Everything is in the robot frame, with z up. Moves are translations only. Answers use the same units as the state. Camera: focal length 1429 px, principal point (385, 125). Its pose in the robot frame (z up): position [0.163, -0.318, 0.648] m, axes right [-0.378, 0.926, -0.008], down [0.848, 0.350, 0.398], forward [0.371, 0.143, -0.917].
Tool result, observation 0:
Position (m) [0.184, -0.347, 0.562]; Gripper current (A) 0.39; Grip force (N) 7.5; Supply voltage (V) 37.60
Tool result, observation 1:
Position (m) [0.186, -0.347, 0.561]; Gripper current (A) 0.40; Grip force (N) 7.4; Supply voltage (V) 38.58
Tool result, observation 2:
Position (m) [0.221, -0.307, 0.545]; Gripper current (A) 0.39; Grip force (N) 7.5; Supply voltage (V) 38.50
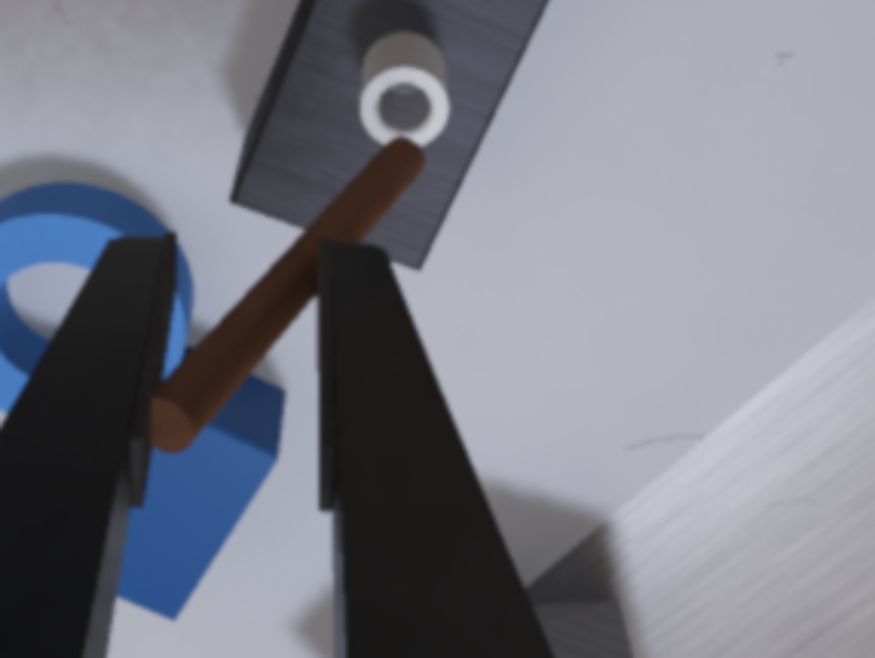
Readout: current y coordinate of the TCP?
-0.307 m
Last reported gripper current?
0.39 A
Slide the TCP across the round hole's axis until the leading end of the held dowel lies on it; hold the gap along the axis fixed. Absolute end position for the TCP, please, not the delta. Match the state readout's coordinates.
[0.222, -0.307, 0.545]
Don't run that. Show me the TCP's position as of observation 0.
[0.184, -0.347, 0.562]
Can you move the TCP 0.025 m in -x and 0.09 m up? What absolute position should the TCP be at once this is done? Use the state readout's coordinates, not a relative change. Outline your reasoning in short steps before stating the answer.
Now at [0.221, -0.307, 0.545]
Move by [-0.025, 0.000, 0.090]
x: 0.221 - 0.025 = 0.196
y: -0.307 + 0.000 = -0.307
z: 0.545 + 0.090 = 0.635
=> [0.196, -0.307, 0.635]
